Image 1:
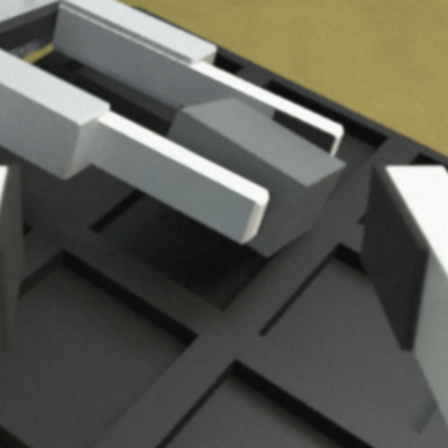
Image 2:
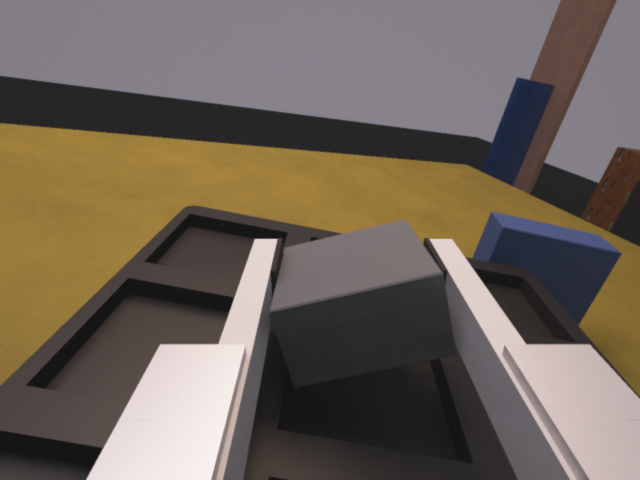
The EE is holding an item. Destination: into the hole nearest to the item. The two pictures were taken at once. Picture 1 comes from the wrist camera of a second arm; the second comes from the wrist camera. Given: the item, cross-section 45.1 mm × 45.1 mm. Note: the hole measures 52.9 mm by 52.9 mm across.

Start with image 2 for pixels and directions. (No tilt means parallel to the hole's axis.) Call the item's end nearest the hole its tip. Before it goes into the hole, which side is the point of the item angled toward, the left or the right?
It's angled toward the right.

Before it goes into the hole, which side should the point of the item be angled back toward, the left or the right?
It should be angled back toward the left.

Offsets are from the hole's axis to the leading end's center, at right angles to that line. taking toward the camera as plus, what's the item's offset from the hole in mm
-6.4 mm

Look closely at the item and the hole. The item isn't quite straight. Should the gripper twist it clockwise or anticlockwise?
clockwise

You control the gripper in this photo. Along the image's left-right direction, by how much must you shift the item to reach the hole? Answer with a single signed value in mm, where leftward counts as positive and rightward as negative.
-5.6 mm
